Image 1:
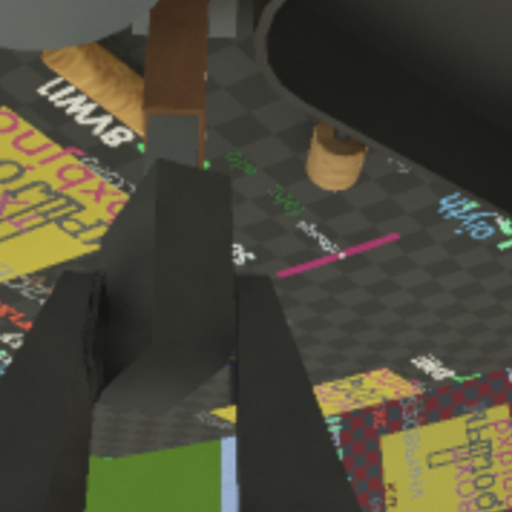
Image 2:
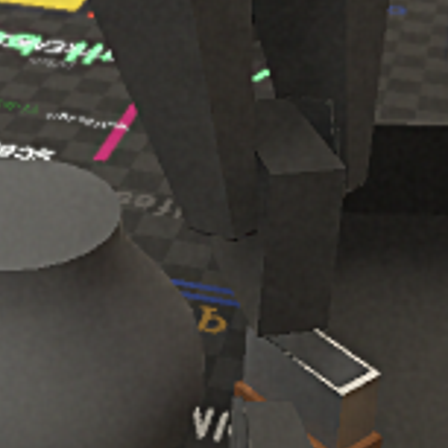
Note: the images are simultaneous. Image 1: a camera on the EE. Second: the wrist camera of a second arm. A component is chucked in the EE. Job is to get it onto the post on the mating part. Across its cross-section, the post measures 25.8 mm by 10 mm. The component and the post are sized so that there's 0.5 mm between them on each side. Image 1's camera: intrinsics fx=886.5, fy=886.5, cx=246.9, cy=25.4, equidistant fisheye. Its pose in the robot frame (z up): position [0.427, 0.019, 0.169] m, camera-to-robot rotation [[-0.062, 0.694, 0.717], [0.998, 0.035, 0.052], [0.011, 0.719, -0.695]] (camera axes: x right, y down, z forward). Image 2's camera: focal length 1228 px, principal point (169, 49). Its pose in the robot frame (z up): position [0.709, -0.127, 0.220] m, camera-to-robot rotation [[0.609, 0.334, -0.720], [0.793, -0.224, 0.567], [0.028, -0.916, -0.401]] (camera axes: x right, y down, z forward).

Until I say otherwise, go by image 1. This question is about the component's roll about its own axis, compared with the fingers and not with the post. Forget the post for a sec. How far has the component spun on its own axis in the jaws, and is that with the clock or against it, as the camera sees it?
25 degrees with the clock
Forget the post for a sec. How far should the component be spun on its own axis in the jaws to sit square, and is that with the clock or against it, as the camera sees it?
25 degrees against the clock
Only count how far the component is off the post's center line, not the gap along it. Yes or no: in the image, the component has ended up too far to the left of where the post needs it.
Yes
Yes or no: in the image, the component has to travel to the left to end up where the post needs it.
No
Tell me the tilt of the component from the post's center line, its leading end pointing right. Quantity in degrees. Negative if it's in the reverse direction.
-1
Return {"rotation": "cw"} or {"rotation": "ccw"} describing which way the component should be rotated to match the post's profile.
{"rotation": "ccw"}
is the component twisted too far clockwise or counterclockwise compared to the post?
clockwise
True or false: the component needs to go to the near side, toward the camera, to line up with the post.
False
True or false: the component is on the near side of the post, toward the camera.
True
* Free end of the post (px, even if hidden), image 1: (171, 210)
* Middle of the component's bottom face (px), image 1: (162, 208)
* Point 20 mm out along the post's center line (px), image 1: (167, 300)
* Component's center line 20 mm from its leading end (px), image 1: (159, 306)
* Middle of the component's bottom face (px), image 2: (266, 289)
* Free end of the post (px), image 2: (312, 348)
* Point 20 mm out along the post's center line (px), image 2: (320, 260)
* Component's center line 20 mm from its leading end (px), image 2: (274, 200)
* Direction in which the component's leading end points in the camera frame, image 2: [-0.05, 0.92, 0.39]
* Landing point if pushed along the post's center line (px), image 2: (264, 320)
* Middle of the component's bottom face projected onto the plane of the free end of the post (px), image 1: (163, 175)
